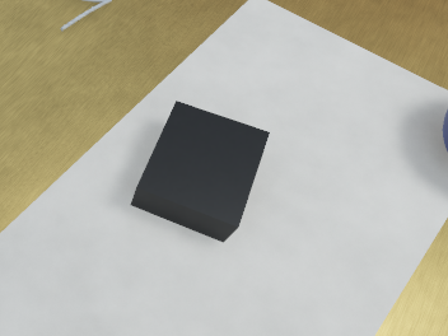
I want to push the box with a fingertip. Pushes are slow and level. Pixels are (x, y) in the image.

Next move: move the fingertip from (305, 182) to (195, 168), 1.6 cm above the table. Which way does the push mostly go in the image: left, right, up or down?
left

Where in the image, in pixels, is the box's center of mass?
(199, 169)

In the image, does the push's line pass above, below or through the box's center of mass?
Through it

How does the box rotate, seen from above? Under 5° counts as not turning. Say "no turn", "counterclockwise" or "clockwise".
no turn
